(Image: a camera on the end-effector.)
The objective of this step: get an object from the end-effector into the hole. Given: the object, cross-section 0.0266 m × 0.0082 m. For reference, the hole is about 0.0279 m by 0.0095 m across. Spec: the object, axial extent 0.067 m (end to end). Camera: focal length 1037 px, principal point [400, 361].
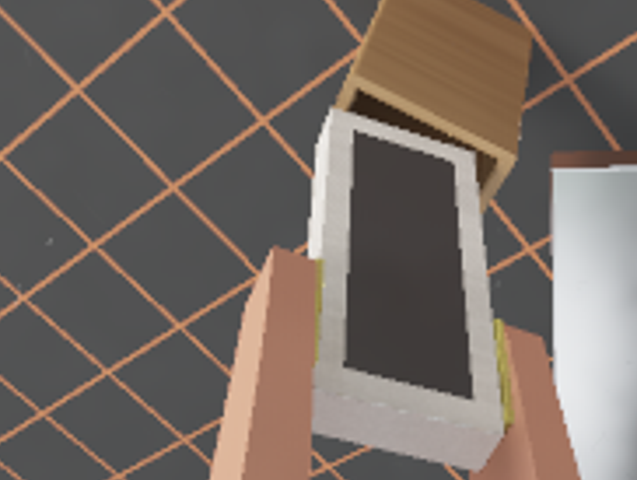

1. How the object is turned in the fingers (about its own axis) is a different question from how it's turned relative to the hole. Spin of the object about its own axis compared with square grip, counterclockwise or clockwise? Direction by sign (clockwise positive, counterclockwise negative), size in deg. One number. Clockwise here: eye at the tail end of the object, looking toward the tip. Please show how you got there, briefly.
Across its tip, its midline runs from [323, 126] to [464, 170]
Square in the fingers, that would run from [325, 121] to [462, 174]
So it's rolled about 4° counterclockwise
=> -4
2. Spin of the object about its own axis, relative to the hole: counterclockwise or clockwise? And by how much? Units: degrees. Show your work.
Across its tip, its midline runs from [323, 126] to [464, 170]
Matched to the hole, that would run from [325, 121] to [462, 174]
So it's rolled about 4° counterclockwise
=> counterclockwise, 4 degrees
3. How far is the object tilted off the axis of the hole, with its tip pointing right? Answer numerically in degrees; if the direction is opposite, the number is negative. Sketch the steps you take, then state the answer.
Tip at [395, 148]
50 mm back along its center line: [398, 342]
If it were straight, that would be at [340, 319]
The difference has a component of 61.6 px right
At about 7.05 px/mm, that's 61.6 / 7.05 = 8.7 mm
Its tail end leans asin(8.7 / 50) = 10° that way, so its tip points left
=> -10
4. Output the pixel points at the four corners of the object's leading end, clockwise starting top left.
[331, 106], [473, 152], [455, 188], [316, 145]
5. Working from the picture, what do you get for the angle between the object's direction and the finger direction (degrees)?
0 degrees
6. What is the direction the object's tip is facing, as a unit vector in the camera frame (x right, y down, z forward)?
[-0.01, -0.70, 0.71]
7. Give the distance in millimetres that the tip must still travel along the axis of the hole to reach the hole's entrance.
2.5 mm
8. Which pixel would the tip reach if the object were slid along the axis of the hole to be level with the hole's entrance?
[397, 142]
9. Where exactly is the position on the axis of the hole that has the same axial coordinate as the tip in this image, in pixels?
[416, 154]
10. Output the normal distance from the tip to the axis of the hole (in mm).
3.8 mm
